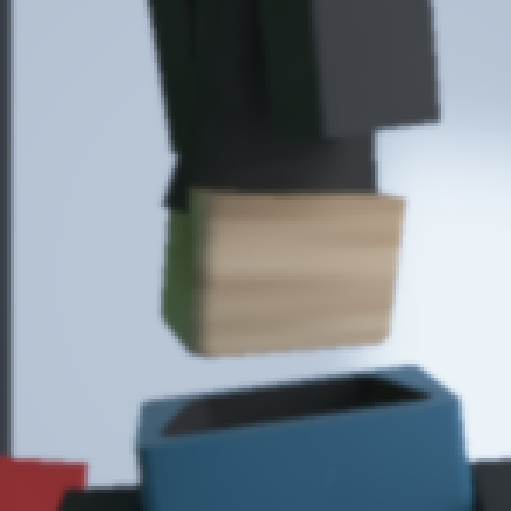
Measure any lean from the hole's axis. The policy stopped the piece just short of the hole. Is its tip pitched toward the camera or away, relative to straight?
Its tip is pitched away from the camera.
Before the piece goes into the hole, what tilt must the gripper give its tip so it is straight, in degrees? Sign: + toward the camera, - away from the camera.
+6.6°
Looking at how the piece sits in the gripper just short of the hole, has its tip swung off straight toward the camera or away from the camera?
Its tip has swung 6.6° away from the camera.
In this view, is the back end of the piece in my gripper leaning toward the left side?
No
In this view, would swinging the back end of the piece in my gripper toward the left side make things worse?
No
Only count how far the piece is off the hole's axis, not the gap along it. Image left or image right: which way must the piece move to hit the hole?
Image right
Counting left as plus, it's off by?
2.2 mm
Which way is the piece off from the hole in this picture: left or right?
left
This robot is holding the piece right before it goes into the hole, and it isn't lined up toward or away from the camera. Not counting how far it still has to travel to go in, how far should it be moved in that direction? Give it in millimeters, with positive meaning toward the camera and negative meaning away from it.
+13.2 mm
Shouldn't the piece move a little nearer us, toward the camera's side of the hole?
Yes
